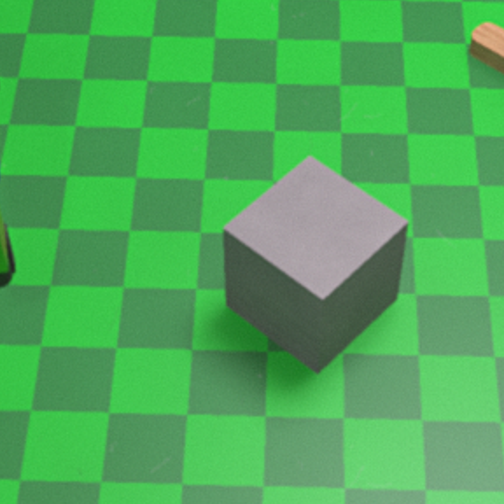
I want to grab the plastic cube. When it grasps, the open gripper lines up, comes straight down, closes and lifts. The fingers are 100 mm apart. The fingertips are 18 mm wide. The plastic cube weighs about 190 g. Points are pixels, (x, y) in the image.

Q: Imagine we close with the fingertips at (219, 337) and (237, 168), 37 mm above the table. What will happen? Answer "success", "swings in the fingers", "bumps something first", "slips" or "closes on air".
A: slips
